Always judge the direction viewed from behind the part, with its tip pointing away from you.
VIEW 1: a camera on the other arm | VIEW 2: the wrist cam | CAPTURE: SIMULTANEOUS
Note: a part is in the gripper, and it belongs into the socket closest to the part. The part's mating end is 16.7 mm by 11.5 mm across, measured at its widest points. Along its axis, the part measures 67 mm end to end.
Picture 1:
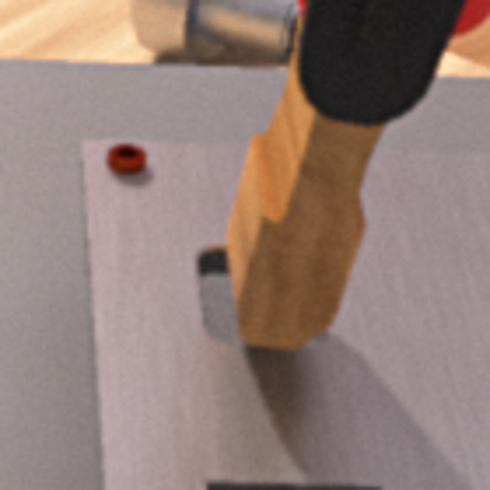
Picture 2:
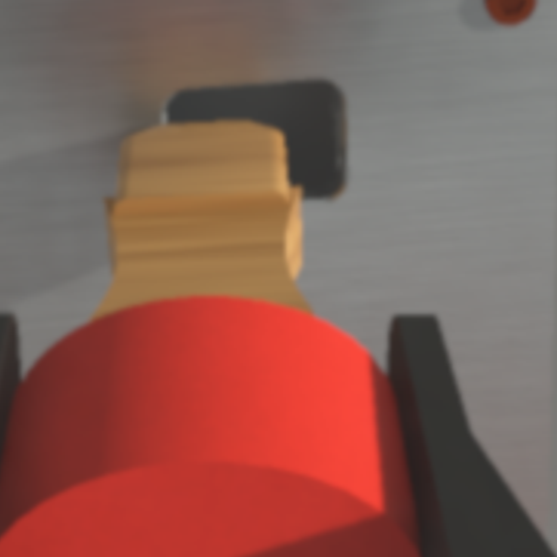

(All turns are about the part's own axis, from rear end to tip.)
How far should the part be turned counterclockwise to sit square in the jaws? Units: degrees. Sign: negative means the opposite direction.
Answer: -4

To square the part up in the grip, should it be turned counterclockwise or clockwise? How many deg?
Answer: 4 degrees clockwise

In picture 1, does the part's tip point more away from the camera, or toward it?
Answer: Away
